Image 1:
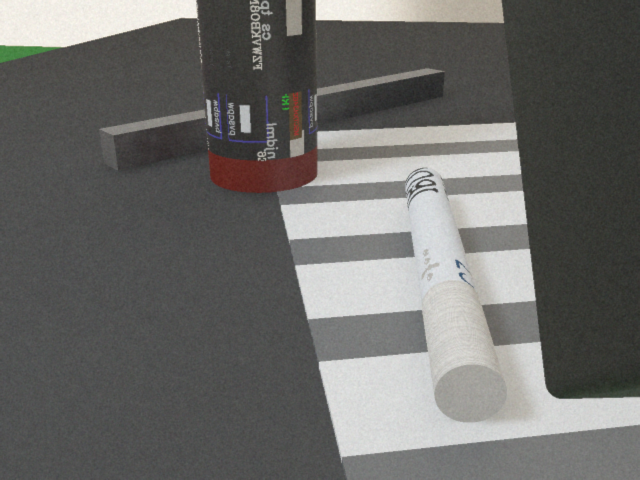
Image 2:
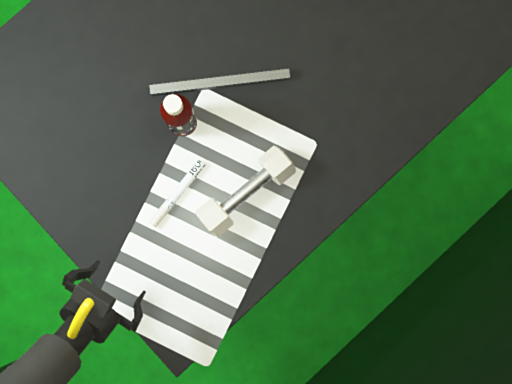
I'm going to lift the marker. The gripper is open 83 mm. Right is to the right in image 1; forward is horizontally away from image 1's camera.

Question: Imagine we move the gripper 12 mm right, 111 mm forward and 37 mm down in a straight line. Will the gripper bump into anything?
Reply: No
